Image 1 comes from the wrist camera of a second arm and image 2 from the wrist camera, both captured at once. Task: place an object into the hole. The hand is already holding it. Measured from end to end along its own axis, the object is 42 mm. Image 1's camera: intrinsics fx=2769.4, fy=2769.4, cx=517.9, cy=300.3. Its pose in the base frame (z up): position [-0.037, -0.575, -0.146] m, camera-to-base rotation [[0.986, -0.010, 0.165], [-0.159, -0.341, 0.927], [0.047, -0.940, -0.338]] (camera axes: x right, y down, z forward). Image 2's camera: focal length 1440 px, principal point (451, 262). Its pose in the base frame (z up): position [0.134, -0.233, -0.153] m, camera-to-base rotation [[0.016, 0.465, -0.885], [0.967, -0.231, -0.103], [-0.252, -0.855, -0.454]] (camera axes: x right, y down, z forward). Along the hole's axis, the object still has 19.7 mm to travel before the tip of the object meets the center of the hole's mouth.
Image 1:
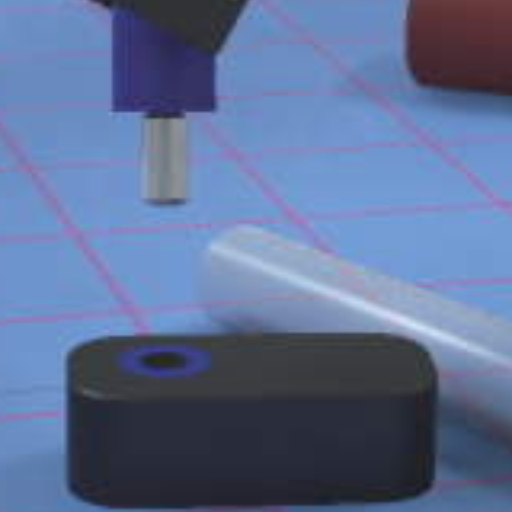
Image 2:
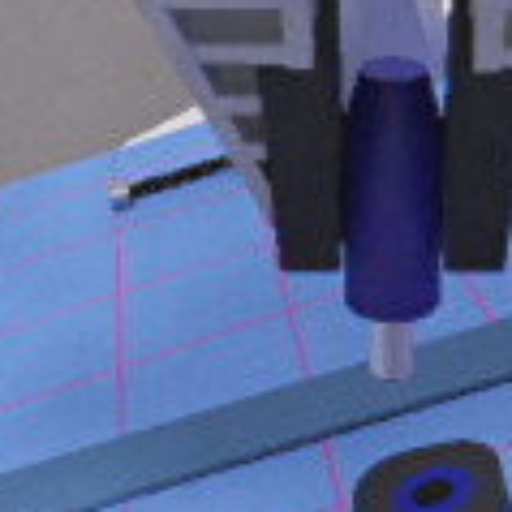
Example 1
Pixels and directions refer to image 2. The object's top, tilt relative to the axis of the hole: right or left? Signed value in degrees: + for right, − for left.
16
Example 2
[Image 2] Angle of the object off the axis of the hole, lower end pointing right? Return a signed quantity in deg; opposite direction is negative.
-16
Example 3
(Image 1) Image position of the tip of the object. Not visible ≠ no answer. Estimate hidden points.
(165, 205)
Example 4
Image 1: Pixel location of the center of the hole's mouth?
(164, 361)
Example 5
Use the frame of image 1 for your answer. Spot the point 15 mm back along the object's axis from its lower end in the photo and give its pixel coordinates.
(164, 77)
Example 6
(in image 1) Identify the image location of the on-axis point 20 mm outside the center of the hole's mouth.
(164, 203)
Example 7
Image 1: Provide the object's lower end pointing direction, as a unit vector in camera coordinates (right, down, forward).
[0.00, 1.00, 0.07]
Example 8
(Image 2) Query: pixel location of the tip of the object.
(392, 373)
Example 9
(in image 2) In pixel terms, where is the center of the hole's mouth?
(431, 492)
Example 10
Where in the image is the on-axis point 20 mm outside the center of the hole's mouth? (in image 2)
(391, 371)
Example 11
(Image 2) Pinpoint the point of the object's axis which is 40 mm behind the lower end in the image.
(393, 80)
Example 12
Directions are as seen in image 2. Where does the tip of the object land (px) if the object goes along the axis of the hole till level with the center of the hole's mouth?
(431, 493)
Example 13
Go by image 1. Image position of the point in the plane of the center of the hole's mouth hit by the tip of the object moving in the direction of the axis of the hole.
(164, 361)
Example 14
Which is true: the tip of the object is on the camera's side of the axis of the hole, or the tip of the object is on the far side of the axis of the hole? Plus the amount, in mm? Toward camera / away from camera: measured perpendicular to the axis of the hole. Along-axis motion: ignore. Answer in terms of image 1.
0 mm
